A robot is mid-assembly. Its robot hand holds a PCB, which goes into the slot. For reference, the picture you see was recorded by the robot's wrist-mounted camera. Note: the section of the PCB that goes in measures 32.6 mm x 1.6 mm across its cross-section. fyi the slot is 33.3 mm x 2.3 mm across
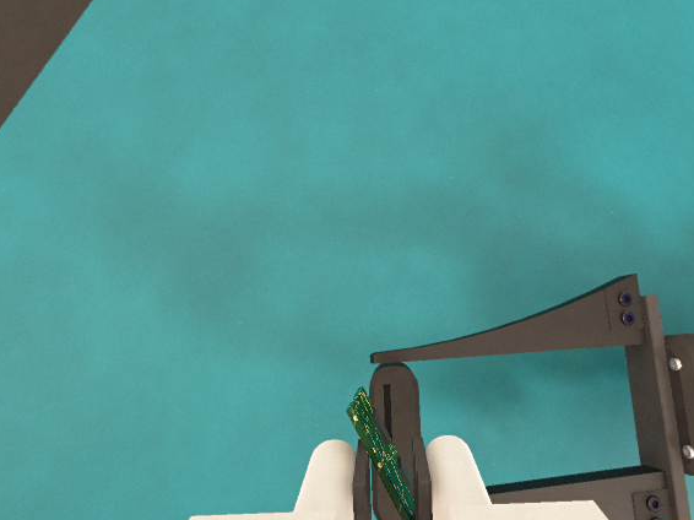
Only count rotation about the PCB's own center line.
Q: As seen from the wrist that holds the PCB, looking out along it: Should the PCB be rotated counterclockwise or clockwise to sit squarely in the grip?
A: Clockwise
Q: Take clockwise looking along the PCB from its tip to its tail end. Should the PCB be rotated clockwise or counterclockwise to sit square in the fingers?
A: Counterclockwise
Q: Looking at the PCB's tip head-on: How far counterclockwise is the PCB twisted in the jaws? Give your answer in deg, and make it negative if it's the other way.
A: -27
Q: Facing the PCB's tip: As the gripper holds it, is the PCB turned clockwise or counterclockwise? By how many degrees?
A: 27° clockwise
